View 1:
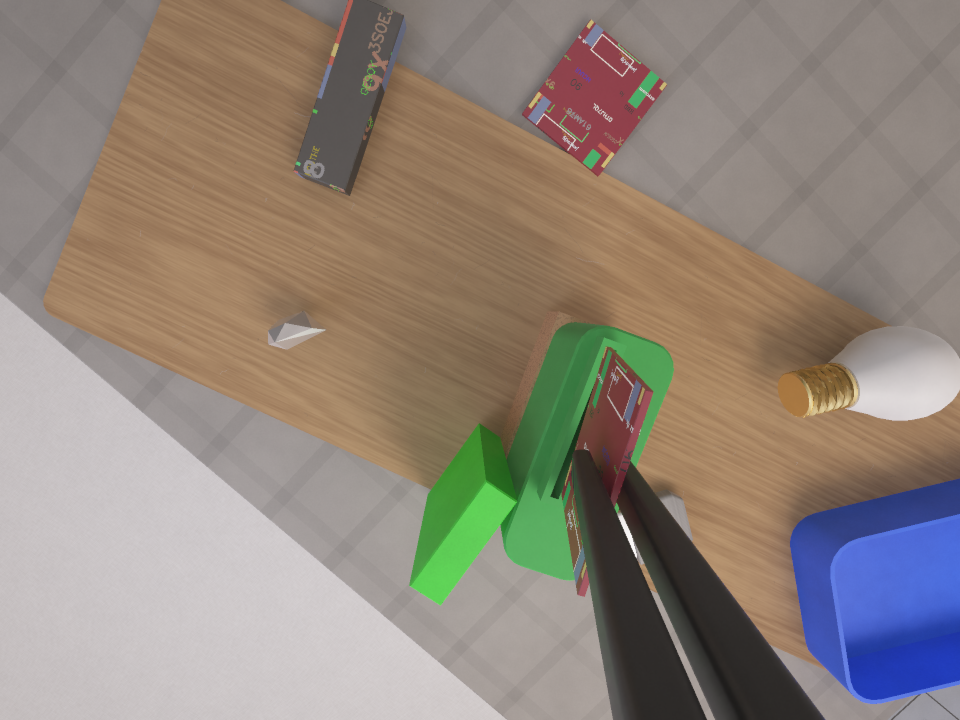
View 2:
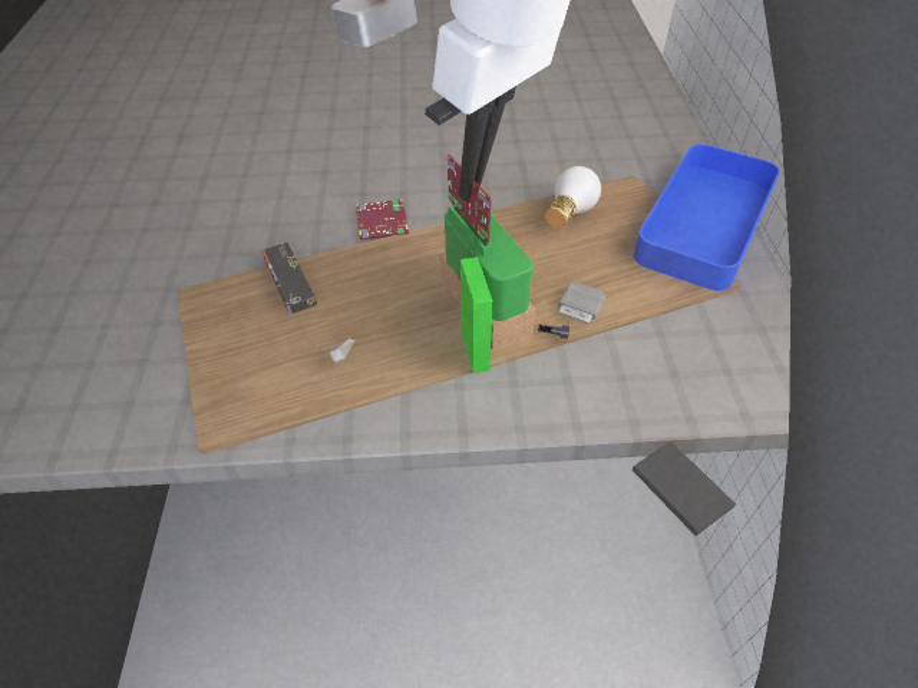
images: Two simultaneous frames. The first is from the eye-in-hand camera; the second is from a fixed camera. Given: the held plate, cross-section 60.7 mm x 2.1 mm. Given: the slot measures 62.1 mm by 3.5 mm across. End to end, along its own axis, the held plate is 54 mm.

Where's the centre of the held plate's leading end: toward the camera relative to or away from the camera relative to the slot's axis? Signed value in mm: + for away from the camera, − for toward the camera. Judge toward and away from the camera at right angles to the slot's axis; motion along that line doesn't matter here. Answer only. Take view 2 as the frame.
0.8
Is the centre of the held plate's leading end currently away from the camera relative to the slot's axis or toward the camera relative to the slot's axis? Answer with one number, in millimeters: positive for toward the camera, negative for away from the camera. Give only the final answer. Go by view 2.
-0.8
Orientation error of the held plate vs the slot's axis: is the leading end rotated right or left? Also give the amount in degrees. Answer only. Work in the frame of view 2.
0°
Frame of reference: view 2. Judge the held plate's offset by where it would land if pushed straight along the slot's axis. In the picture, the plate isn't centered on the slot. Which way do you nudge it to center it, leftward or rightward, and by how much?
Rightward, 1.3 mm
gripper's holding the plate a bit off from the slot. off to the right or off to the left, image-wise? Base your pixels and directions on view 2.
to the left
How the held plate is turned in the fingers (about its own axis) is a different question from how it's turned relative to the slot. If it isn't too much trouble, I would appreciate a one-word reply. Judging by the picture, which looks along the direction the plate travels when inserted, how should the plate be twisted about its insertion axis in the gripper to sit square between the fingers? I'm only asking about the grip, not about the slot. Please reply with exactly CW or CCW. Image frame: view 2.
CCW
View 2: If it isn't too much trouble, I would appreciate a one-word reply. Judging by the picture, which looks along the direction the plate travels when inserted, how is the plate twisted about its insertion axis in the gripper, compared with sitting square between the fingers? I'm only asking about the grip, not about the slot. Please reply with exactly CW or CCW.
CW
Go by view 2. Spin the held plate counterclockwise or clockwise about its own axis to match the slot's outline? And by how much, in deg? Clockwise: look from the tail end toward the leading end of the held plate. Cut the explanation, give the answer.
7° clockwise
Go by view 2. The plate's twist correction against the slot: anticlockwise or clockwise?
The twist correction is clockwise.
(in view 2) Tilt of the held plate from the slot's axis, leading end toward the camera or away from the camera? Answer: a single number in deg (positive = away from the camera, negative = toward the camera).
10
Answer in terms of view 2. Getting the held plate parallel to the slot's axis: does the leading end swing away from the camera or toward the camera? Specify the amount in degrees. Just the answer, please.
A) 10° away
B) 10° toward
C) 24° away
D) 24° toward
B
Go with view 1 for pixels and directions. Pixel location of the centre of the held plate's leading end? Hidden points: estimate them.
[585, 423]
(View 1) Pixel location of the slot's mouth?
[583, 424]
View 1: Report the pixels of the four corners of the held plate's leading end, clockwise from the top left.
[605, 347], [611, 348], [566, 494], [561, 492]
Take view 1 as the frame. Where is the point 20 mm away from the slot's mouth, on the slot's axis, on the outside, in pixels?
[598, 439]
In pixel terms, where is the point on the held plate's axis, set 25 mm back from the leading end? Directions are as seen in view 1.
[595, 452]
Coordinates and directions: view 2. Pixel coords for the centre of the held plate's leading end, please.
[468, 220]
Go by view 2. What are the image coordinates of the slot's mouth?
[470, 225]
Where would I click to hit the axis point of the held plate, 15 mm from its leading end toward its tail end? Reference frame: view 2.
[468, 209]
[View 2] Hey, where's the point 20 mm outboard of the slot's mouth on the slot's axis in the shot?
[470, 207]
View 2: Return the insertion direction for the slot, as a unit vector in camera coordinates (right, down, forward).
[0.01, 0.65, 0.76]
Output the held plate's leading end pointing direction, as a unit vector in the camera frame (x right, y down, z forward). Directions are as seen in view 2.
[0.01, 0.51, 0.86]
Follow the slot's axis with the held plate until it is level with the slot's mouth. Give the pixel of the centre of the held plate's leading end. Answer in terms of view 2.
[468, 224]
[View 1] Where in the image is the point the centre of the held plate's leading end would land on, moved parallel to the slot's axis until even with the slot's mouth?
[582, 421]
